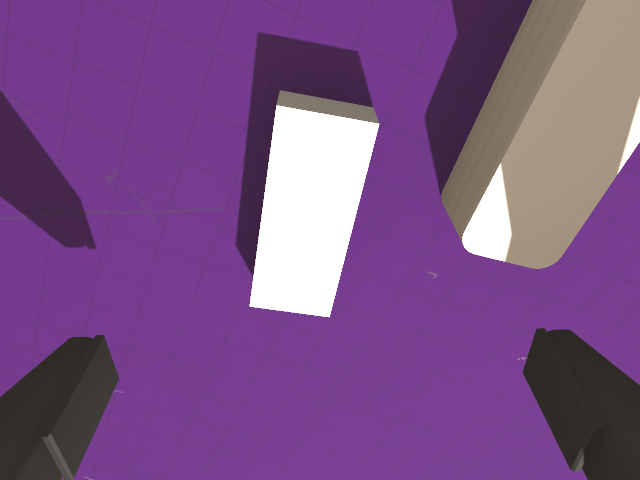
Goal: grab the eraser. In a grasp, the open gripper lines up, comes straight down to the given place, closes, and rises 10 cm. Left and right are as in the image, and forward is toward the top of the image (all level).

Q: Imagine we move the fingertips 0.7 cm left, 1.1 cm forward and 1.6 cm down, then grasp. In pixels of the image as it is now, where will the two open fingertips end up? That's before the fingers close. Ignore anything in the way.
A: (99, 280) and (488, 274)

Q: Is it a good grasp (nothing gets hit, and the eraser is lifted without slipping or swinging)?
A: Yes.

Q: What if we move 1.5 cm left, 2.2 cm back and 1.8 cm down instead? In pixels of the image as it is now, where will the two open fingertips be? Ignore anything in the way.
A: (102, 364) and (439, 359)

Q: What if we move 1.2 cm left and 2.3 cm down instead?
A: (100, 297) and (456, 292)

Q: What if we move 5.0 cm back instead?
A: (152, 473) and (488, 468)

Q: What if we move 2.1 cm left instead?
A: (25, 357) and (442, 350)

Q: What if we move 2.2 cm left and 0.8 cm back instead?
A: (34, 378) and (436, 371)

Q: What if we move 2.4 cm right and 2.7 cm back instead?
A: (223, 425) and (591, 419)
